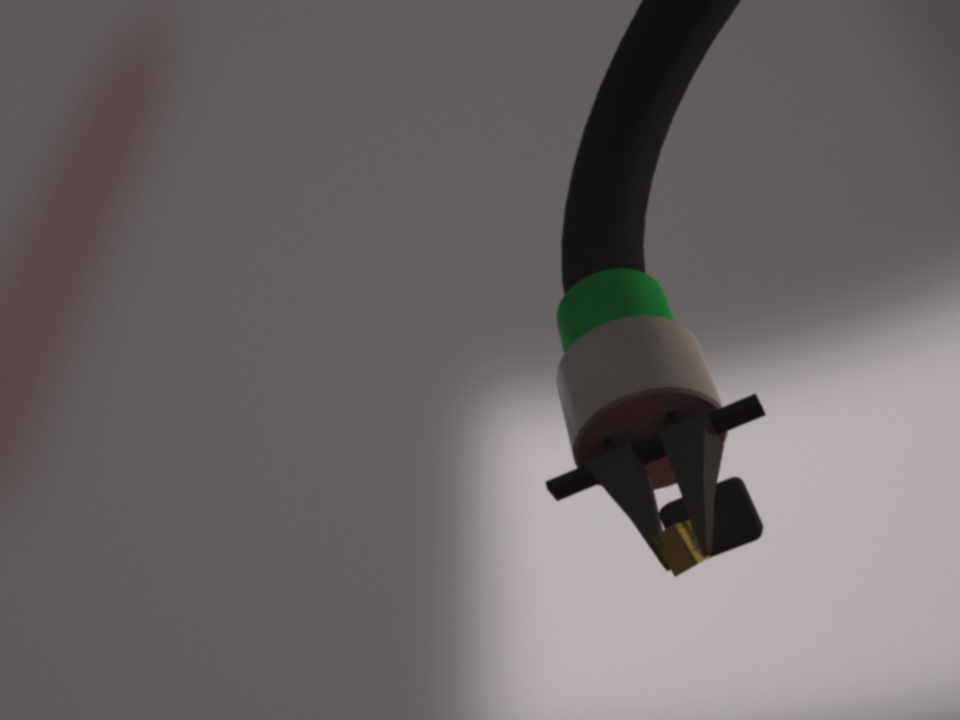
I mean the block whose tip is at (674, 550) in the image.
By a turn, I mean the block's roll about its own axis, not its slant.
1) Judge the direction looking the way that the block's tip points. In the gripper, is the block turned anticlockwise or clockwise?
clockwise
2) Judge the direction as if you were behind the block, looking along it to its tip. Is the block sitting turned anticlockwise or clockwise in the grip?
clockwise
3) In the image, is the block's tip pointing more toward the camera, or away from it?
toward
